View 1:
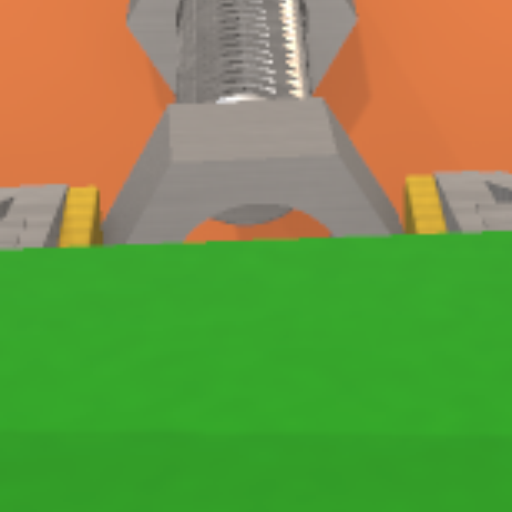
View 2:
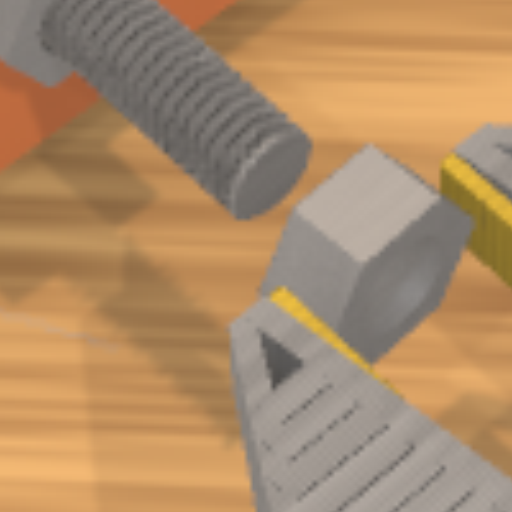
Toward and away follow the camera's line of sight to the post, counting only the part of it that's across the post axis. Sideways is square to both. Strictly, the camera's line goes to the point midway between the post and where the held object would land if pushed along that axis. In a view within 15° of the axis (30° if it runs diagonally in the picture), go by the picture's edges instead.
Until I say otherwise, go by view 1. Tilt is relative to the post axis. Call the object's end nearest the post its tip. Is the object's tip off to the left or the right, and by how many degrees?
The left, 3°

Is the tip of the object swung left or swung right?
It's swung left.

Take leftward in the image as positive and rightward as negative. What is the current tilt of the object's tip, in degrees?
3°
